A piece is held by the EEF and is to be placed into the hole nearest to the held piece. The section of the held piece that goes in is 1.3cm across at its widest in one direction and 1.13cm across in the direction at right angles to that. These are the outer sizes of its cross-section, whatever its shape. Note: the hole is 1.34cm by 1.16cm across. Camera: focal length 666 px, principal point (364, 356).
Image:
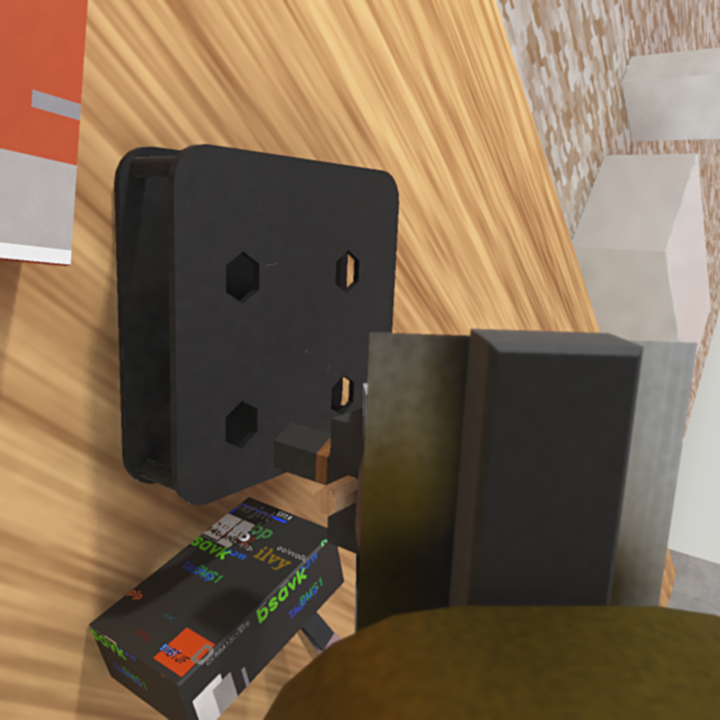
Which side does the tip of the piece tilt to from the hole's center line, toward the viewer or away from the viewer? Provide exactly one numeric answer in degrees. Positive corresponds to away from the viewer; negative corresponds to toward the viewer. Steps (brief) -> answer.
If it were straight, the piece would be seen about 50° from end-on
It's seen about 50° from end-on
Its tail end leans 50 - 50 = 0°
=> 0

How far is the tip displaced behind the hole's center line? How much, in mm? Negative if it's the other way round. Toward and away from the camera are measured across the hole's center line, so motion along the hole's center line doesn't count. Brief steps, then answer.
Tip at (289, 447), hole at (241, 424)
Gap along the axis ≈ 21.6 mm
Pushed straight in, it lands at (228, 428)
Its miss has a component of 11.7 px toward the viewer
Scale that way ≈ 2.69 px/mm
Offset = 11.7 / 2.69 = 4.3 mm
=> -4.3
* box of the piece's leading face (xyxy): [273, 423, 304, 470]
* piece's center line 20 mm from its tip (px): (354, 468)
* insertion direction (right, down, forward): [-0.80, -0.15, 0.58]
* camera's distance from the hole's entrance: 18.1 cm
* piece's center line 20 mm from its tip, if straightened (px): (354, 468)
